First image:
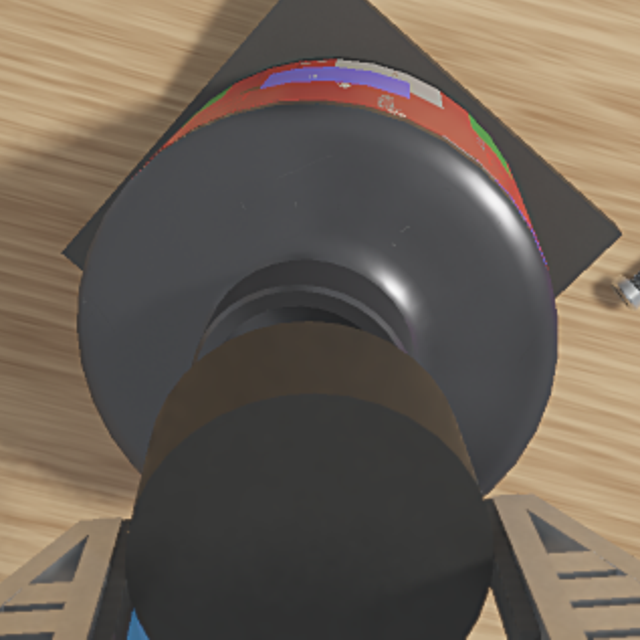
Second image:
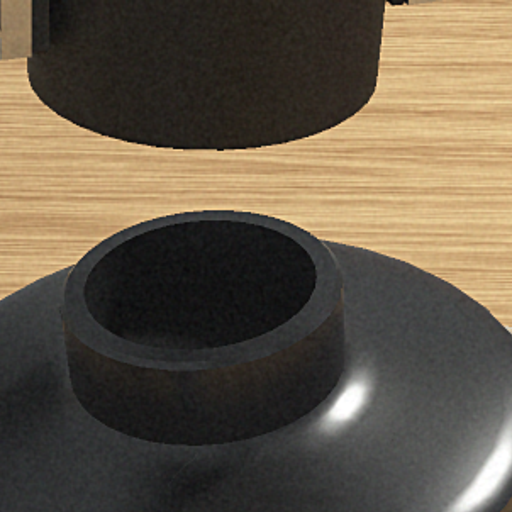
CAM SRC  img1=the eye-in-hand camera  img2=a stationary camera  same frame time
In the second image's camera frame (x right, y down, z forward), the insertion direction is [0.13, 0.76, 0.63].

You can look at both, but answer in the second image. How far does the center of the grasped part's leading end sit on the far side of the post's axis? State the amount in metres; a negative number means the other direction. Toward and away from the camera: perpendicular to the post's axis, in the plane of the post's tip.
0.0034
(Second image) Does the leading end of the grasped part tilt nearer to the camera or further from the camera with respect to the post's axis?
Nearer
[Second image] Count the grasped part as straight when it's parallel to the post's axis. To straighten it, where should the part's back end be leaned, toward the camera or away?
It should be leaned toward the camera.
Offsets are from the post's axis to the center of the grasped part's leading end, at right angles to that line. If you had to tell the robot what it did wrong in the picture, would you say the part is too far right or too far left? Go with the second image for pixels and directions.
I'd say it's too far right.
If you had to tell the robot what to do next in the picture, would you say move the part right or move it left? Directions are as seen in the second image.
I'd say move it left.
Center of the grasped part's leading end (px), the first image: (305, 467)
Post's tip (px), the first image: (301, 393)
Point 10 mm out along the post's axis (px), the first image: (293, 430)
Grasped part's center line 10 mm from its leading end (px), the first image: (308, 518)
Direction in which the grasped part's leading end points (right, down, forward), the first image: [-0.03, -0.23, 0.97]
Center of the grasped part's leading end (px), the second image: (201, 72)
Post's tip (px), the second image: (199, 281)
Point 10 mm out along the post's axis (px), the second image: (192, 203)
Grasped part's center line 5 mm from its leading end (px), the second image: (203, 26)
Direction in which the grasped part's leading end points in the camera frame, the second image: [0.01, 0.79, 0.61]
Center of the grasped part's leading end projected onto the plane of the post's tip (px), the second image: (216, 263)
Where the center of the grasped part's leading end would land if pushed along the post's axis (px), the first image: (322, 376)
